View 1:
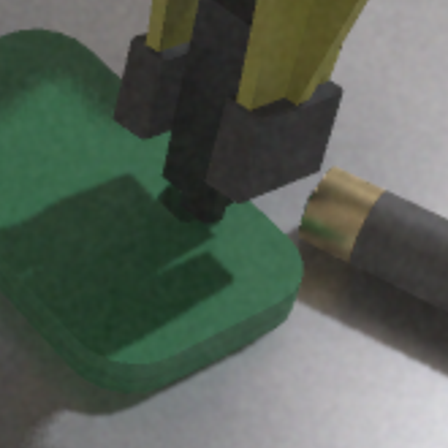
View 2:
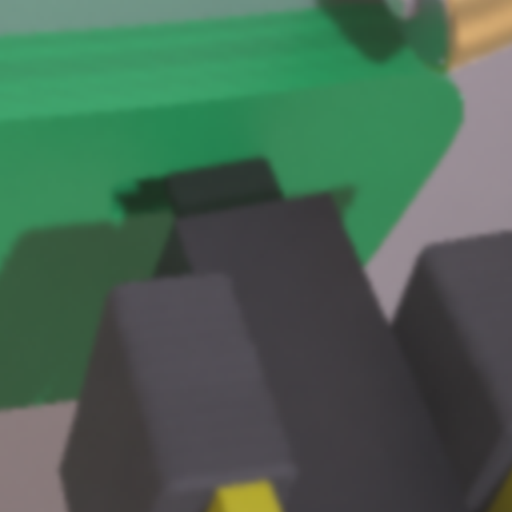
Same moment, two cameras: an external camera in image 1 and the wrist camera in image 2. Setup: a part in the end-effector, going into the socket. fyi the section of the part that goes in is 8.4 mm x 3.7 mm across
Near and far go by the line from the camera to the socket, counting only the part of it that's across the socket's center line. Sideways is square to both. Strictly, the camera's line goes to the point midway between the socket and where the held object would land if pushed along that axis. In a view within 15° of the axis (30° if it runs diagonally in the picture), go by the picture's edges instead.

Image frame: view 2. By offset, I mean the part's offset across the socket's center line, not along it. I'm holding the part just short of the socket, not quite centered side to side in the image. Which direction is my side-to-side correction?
Leftward.
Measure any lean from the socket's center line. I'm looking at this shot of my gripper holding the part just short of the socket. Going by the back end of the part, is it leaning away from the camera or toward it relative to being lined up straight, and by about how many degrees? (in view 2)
Toward the camera, 2°
